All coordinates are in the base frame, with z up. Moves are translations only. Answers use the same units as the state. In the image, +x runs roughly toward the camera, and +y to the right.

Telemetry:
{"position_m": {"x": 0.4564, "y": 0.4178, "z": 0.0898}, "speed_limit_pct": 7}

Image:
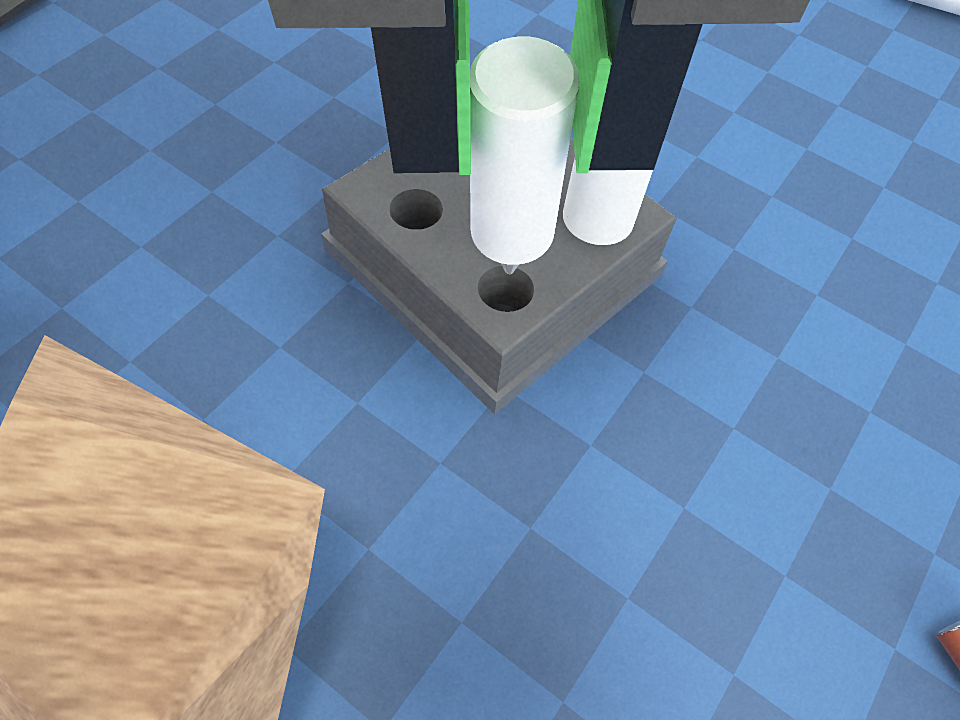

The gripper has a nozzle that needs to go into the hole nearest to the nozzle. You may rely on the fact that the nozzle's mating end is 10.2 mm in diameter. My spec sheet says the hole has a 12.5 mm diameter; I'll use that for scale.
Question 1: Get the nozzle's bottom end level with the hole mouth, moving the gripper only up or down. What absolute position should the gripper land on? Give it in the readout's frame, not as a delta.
{"x": 0.4564, "y": 0.4178, "z": 0.0878}
